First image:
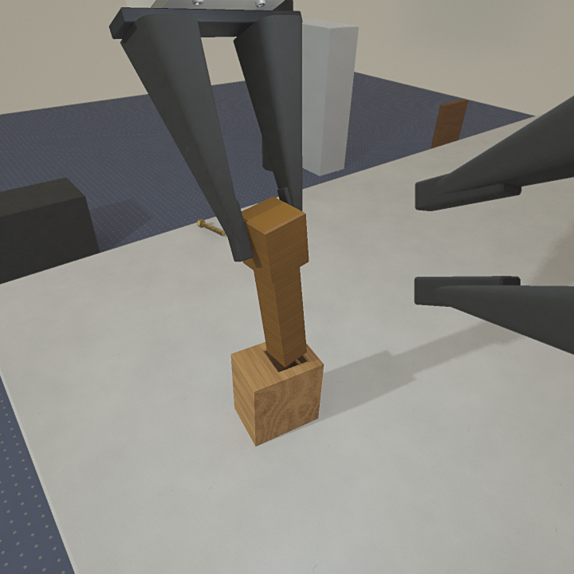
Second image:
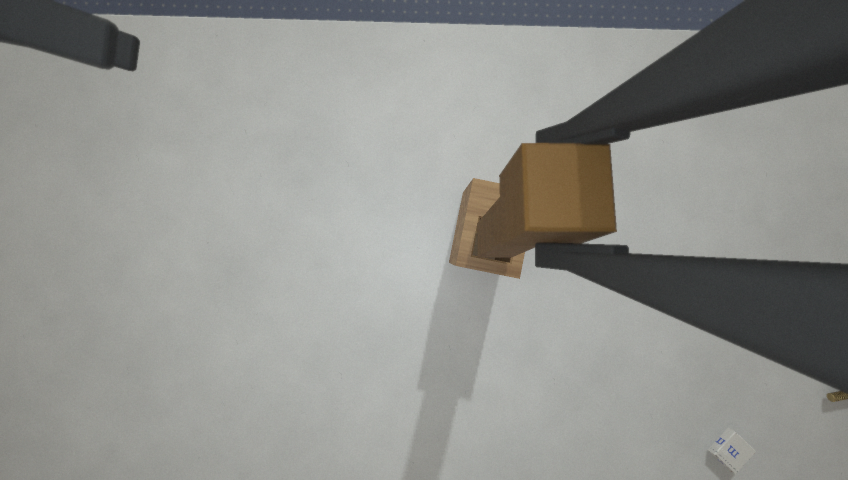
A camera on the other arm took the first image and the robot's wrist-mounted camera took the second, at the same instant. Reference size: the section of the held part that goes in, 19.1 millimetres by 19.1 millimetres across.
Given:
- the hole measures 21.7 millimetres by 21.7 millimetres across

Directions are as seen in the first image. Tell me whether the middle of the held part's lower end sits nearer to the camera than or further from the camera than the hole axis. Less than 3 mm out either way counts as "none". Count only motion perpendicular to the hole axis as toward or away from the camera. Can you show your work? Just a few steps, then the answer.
Tip at (286, 352), hole at (285, 355)
Gap along the axis ≈ 3.5 mm
Pushed straight in, it lands at (286, 356)
Its miss has a component of 0.8 px nearer to the camera
Scale that way ≈ 1.05 px/mm
Offset = 0.8 / 1.05 = 0.8 mm
So: none
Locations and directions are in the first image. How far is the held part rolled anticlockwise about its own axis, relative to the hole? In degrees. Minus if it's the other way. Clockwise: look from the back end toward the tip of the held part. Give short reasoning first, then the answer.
Across its tip, its midline runs from (276, 359) to (297, 344)
Matched to the hole, that would run from (274, 358) to (299, 346)
So it's rolled about 11° anticlockwise
So: 11
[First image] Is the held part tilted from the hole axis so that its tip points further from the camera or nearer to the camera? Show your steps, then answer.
Tip at (286, 352)
50 mm back along its center line: (279, 296)
If it were straight, that would be at (289, 292)
The difference has a component of 3.3 px nearer to the camera
At about 1.0 px/mm, that's 3.3 / 1.0 = 3.3 mm
Its back end leans asin(3.3 / 50) = 4° that way, so its tip points further from the camera
So: Further
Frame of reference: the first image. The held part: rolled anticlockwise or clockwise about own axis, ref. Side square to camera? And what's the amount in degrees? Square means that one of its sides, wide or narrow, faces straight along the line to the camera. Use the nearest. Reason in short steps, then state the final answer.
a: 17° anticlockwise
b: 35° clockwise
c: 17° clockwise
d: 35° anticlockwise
Across its tip, its midline runs from (276, 359) to (297, 344)
Square to the camera, that would run from (272, 354) to (301, 350)
So it's rolled about 35° anticlockwise
So: d
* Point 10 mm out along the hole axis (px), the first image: (285, 344)
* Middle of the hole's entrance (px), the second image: (495, 240)
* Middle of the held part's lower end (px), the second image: (494, 240)
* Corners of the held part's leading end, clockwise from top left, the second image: (476, 223), (510, 223), (511, 257), (477, 257)
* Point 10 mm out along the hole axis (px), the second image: (498, 239)
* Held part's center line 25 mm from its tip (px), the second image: (504, 233)
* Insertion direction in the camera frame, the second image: [0.00, 0.03, 1.00]
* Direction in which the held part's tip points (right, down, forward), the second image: [-0.03, 0.16, 0.99]
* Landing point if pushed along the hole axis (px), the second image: (493, 240)
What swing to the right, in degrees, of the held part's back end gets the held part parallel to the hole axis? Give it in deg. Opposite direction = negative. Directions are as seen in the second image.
-1
